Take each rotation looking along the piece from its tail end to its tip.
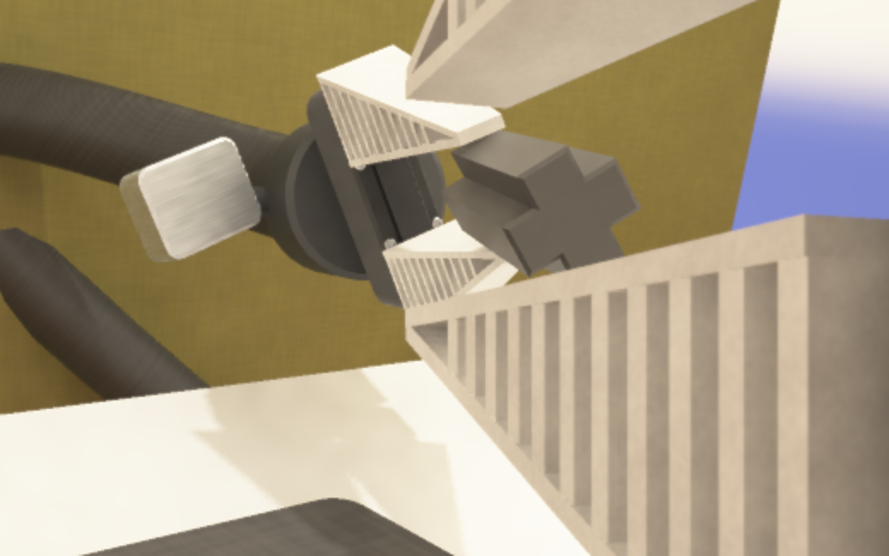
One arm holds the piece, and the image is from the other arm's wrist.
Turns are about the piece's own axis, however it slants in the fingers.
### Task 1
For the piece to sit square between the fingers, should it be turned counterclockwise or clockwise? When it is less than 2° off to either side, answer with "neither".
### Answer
counterclockwise
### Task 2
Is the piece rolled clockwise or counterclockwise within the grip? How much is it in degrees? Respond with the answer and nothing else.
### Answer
10° clockwise
